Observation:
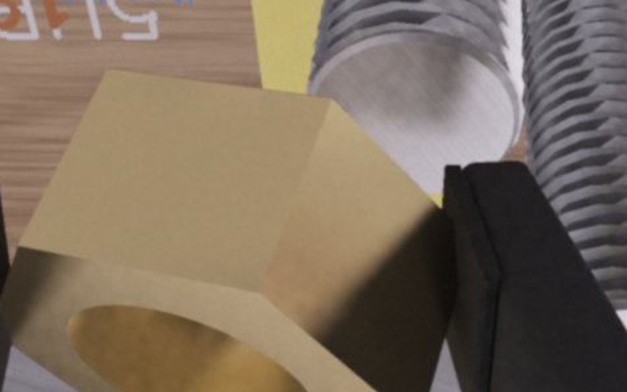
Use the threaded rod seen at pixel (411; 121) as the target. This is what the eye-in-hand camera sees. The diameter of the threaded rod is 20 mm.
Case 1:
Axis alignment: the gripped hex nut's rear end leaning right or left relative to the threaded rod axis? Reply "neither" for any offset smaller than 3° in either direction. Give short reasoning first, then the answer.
Leading end at [259, 200]
10 mm back along its center line: [220, 300]
If it were straight, that would be at [241, 288]
The difference has a component of 21.0 px left
At about 12.39 px/mm, that's 21.0 / 12.39 = 1.7 mm
Its rear end leans asin(1.7 / 10) = 10° that way, so its leading end points right
Answer: left
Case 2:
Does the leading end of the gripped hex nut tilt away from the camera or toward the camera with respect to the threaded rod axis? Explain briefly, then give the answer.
If it were straight, the gripped hex nut would be seen about 45° from end-on
It's seen about 60° from end-on
Its rear end leans 60 - 45 = 15° away from the camera, so its leading end points toward the camera
Answer: toward
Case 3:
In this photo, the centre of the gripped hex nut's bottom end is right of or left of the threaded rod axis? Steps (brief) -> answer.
Leading end at [259, 200], threaded rod at [411, 121]
Gap along the axis ≈ 11.2 mm
Pushed straight on, it lands at [276, 116]
Its miss has a component of 134.2 px left
Scale that way ≈ 11.0 px/mm
Offset = 134.2 / 11.0 = 12.2 mm
Answer: left
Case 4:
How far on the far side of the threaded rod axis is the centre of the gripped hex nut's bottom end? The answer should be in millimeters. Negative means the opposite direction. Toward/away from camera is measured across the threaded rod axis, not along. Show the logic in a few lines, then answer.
Leading end at [259, 200], threaded rod at [411, 121]
Gap along the axis ≈ 11.2 mm
Pushed straight on, it lands at [276, 116]
Its miss has a component of 13.7 px away from the camera
Scale that way ≈ 8.31 px/mm
Offset = 13.7 / 8.31 = 1.6 mm
Answer: 1.6
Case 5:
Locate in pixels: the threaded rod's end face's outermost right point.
[511, 135]
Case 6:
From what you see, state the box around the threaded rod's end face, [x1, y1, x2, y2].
[311, 41, 513, 193]
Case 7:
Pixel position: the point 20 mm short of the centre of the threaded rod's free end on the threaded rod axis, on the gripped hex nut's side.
[397, 286]
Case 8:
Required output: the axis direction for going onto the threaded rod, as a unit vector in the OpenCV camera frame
[0.15, -0.67, 0.73]
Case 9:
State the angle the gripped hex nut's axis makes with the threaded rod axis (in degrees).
17
